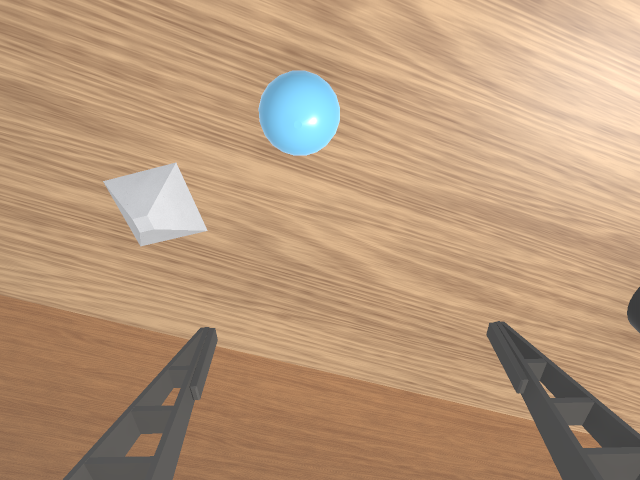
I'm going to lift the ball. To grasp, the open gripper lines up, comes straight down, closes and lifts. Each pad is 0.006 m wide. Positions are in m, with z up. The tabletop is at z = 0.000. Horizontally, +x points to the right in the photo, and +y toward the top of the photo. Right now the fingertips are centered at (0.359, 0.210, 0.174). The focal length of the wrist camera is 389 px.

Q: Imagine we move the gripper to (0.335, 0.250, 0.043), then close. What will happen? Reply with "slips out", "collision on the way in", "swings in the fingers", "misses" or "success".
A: slips out
